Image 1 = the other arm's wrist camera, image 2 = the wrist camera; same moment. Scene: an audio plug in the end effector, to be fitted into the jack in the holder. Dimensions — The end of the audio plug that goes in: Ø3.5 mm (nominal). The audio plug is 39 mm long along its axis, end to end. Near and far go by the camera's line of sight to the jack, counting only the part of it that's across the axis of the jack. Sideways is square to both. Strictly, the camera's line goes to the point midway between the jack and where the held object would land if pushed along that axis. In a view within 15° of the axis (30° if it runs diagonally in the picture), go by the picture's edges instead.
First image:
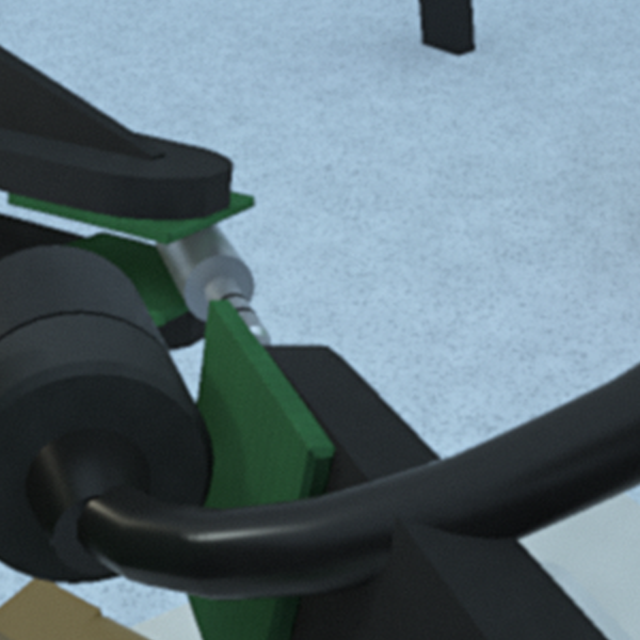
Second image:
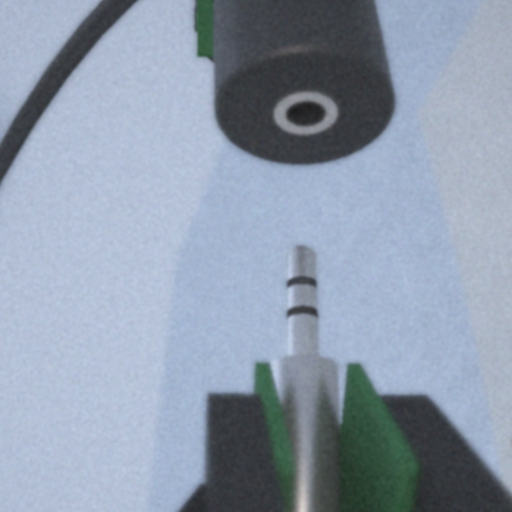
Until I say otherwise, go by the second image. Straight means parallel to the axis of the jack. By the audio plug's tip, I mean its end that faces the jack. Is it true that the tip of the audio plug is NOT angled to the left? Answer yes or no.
yes
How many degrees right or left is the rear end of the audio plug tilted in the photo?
2° left.
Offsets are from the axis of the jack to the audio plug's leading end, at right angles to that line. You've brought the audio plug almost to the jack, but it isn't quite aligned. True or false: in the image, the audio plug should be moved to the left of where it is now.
False
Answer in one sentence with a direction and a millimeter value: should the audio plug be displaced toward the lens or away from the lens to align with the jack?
It should be displaced 19.5 mm toward the lens.
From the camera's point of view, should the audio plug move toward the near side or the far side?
Toward the near side.
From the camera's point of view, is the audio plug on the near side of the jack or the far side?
The far side.
